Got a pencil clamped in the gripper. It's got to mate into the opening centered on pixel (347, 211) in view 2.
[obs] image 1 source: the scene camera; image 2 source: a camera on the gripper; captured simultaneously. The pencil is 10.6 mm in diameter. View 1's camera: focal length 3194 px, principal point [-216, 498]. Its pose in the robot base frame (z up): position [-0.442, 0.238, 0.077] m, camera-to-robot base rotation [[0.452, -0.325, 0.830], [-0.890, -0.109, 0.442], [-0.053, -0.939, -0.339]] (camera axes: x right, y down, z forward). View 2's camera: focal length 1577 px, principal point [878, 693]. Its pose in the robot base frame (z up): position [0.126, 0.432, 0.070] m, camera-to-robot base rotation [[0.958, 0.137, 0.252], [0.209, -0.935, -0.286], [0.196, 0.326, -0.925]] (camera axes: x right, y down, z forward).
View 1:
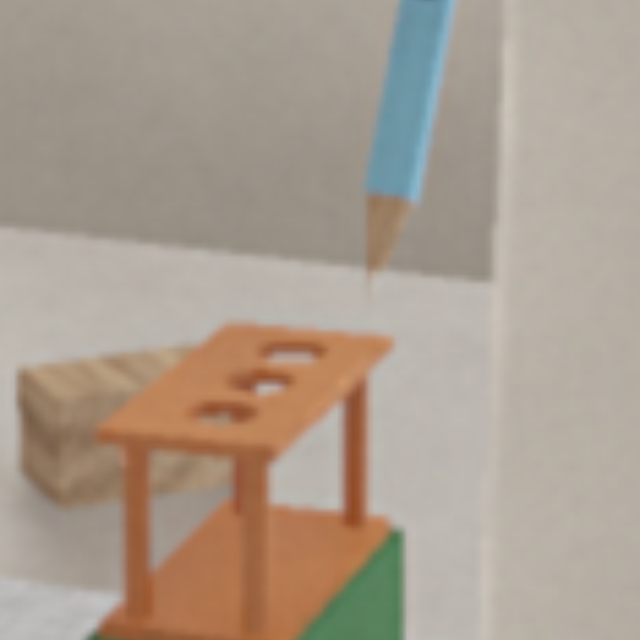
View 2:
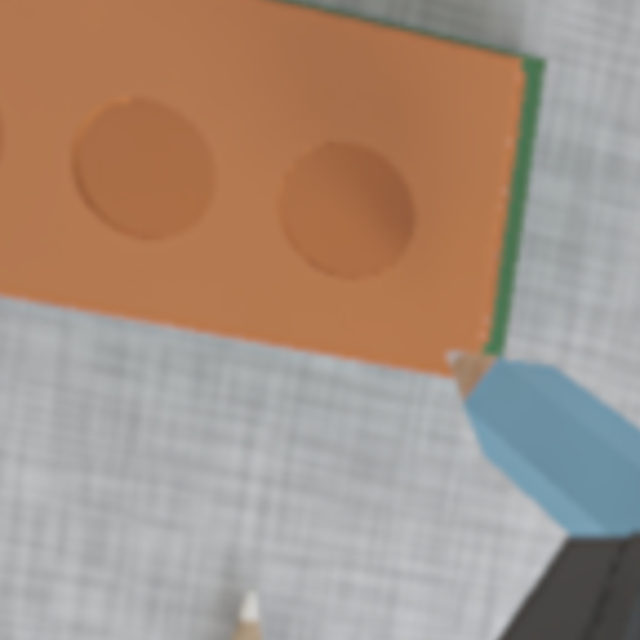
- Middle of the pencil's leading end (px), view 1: [371, 297]
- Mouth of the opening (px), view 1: [292, 350]
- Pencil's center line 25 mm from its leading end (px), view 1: [395, 167]
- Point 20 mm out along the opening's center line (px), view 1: [292, 248]
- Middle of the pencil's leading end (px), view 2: [452, 355]
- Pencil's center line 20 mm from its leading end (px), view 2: [520, 411]
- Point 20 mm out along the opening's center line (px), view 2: [321, 221]
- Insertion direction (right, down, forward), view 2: [-0.20, -0.33, 0.92]
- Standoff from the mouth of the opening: 8.0 mm
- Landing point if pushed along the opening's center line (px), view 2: [456, 346]
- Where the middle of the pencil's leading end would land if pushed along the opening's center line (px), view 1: [370, 337]
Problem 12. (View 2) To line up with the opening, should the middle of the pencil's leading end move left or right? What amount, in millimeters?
9.6 mm left
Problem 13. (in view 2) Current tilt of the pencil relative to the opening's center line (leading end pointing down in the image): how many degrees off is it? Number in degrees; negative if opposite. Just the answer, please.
-8
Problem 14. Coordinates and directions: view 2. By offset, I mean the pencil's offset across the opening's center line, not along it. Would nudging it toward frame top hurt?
No
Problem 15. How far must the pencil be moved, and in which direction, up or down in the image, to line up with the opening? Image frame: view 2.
13.8 mm up
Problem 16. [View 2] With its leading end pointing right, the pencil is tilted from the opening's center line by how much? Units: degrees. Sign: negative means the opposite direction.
-20
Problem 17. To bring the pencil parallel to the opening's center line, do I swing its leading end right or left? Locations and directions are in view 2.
Right
